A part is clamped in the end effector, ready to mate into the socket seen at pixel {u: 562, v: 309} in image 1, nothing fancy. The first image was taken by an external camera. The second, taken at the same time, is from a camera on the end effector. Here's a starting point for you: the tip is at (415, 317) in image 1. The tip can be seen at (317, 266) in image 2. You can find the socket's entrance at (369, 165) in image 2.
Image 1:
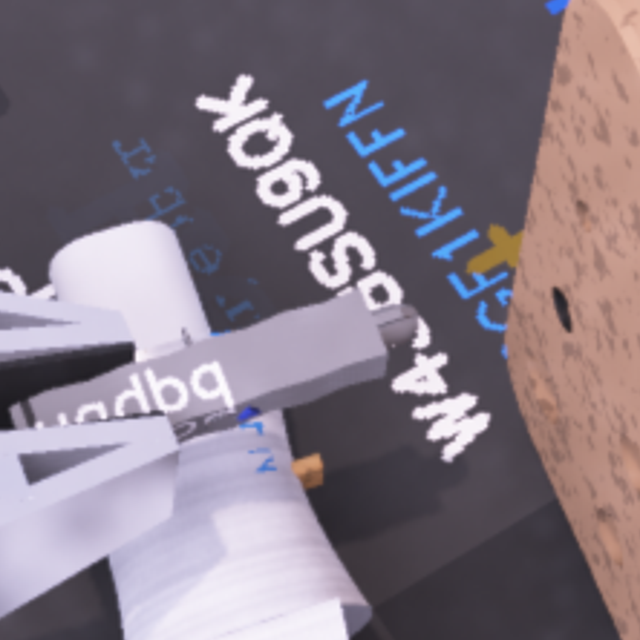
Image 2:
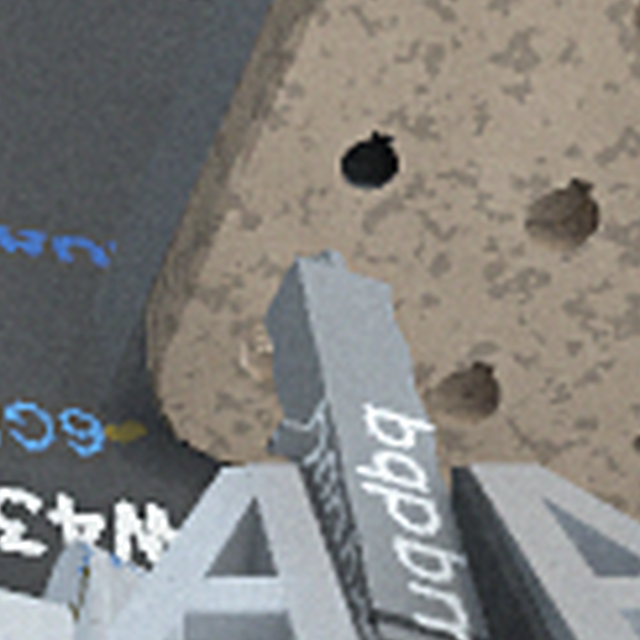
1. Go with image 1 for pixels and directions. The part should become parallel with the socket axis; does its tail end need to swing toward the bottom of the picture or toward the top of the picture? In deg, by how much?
0°
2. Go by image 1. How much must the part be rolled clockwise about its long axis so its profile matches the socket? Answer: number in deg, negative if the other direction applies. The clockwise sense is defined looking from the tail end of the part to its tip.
-2
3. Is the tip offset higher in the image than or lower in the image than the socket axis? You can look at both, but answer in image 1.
higher
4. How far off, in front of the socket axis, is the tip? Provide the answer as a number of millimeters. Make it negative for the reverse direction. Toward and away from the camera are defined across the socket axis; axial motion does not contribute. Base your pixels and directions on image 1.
-5
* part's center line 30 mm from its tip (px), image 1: (159, 403)
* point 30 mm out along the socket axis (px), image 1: (307, 396)
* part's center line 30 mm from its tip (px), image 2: (375, 512)
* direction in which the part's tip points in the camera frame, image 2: [-0.01, -0.45, 0.89]
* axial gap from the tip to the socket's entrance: 15 mm
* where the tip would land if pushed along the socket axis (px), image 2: (295, 176)
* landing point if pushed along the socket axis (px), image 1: (537, 276)
